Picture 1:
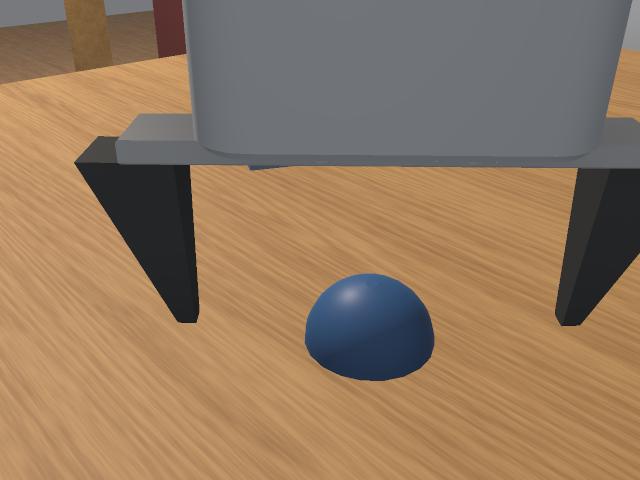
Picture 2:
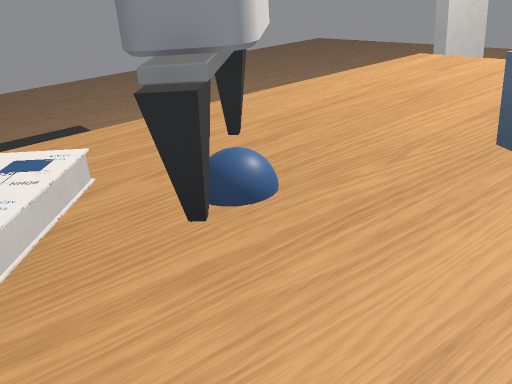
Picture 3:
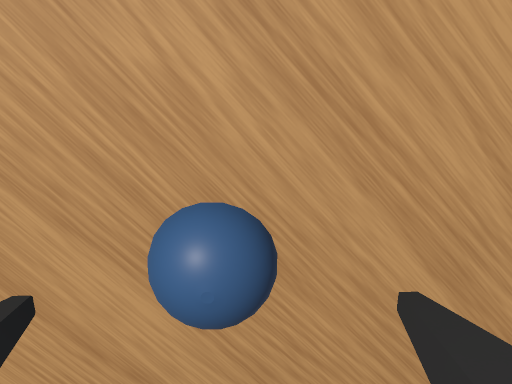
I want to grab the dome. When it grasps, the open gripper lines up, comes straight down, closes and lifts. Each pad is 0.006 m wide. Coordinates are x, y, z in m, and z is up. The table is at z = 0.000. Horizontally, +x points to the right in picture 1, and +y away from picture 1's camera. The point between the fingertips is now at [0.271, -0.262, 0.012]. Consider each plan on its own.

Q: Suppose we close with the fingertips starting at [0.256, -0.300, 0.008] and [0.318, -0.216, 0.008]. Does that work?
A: No.

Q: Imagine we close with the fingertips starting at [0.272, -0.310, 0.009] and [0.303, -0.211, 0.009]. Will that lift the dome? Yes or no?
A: No

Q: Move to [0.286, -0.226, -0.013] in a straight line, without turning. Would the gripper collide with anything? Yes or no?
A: Yes

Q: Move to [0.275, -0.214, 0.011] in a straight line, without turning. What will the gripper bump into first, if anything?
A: Nothing

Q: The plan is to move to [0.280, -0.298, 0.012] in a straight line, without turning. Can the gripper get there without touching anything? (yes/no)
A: yes
